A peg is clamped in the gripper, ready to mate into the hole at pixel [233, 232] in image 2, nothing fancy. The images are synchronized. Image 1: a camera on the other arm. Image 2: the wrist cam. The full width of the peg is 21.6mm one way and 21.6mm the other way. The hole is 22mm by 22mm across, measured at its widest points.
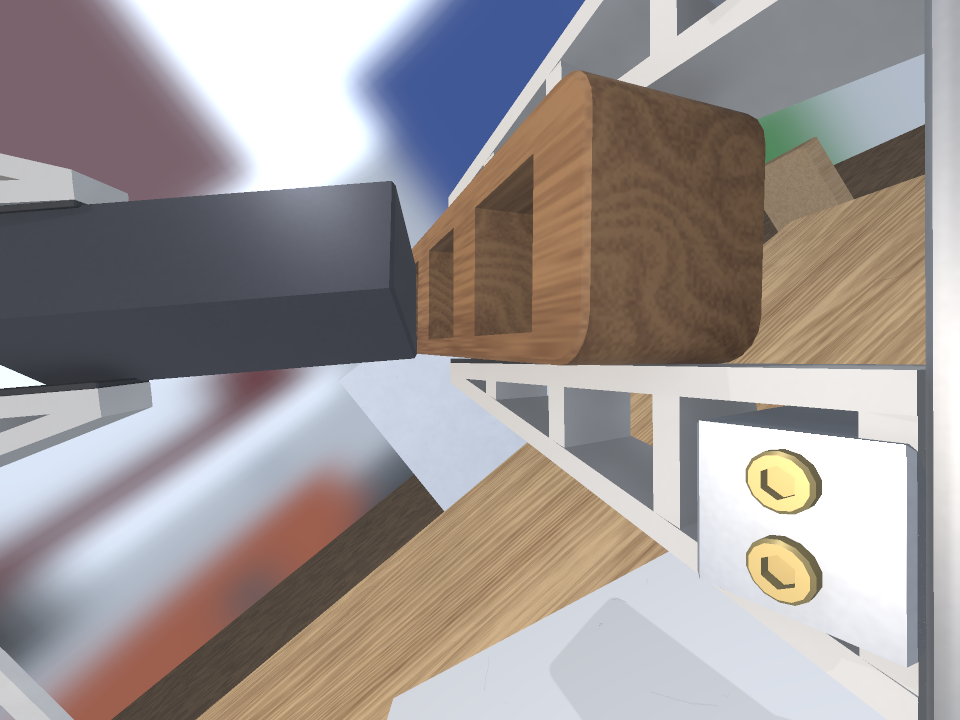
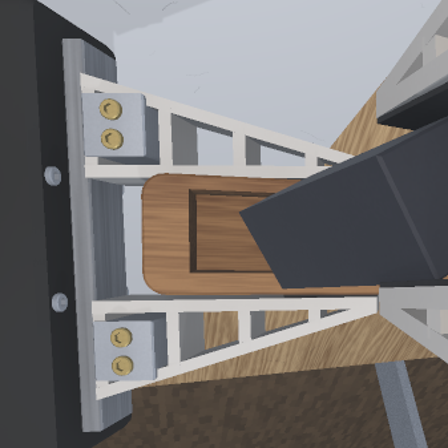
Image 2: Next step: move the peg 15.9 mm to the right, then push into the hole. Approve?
No. That move goes the wrong way. Tilt the peg's tail end 19.1° to the left and 4.6° toward the bottom of the picture, pivoting on its tip. Roll it 29.7° clockwise, as seen from its tail end. Move the peg 15.9 mm to the left. Then guide it straight in.
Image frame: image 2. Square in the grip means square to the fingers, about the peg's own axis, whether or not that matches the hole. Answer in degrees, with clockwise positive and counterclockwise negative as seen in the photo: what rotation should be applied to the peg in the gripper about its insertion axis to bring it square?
+29.7°
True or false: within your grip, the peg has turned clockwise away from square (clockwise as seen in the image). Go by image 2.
False
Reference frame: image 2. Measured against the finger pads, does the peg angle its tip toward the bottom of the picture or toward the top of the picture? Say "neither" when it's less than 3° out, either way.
neither
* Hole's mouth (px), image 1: (499, 260)
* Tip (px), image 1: (406, 274)
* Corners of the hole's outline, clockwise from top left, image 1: (475, 207), (533, 153), (531, 332), (474, 336)
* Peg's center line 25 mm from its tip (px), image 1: (263, 286)
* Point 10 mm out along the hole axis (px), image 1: (432, 254)
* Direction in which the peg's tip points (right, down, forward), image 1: [1.00, -0.08, 0.01]
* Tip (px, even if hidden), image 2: (295, 231)
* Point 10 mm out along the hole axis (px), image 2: (230, 231)
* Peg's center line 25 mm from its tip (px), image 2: (339, 220)
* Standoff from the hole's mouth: 10.8 mm
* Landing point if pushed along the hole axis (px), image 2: (293, 232)
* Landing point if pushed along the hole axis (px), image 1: (466, 278)
